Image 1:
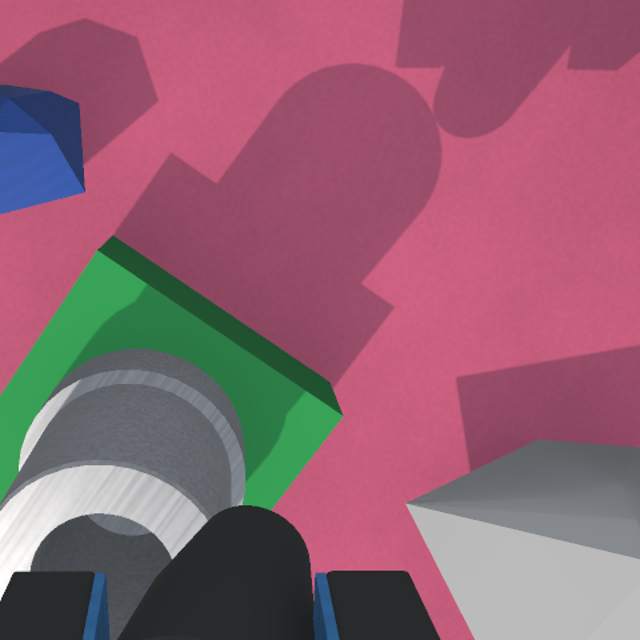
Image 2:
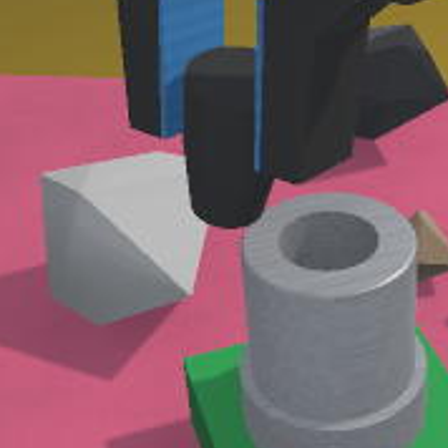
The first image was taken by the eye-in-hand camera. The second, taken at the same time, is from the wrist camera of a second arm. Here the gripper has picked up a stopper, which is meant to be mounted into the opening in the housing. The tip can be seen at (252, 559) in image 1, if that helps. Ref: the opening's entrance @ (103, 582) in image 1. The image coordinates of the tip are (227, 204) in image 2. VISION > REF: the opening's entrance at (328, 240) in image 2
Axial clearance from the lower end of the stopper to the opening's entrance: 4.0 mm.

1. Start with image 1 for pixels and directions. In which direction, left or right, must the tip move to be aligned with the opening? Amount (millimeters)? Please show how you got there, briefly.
Tip at (252, 559), opening at (103, 582)
Gap along the axis ≈ 4.0 mm
Pushed straight in, it lands at (251, 539)
Its miss has a component of 141.7 px right
Scale that way ≈ 9.25 px/mm
Offset = 141.7 / 9.25 = 15.3 mm
So: 15.3 mm left
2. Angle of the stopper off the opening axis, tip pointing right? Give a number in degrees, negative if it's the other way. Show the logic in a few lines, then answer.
Tip at (252, 559)
10 mm back along its center line: (232, 617)
If it were straight, that would be at (255, 618)
The difference has a component of 22.5 px left
At about 11.11 px/mm, that's 22.5 / 11.11 = 2.0 mm
Its back end leans asin(2.0 / 10) = 12° that way, so its tip points right
So: 12
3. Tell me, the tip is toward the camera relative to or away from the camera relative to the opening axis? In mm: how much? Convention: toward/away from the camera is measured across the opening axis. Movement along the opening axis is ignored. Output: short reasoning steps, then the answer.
Image 1: tip at (252, 559), opening at (103, 582)
Image 2: tip at (227, 204), opening at (328, 240)
Let g be the gap along the axis, d the offset away from image 1's camera, and s the offset to the right in image 1
s ≈ 15.3 mm
In image 1 it looks -5.8 mm out along the axis: 0.54 g + 0.83 d - 0.13 s = -5.8
In image 2 it looks 6.4 mm out along the axis: 0.81 g + 0.42 d + 0.41 s = 6.4
Solving: g = 3.8 mm, d = -7.1 mm
So: 7.1 mm toward
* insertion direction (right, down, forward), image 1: [0.04, -0.19, 0.98]
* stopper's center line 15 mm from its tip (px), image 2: (235, 130)
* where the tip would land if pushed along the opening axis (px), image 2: (229, 224)
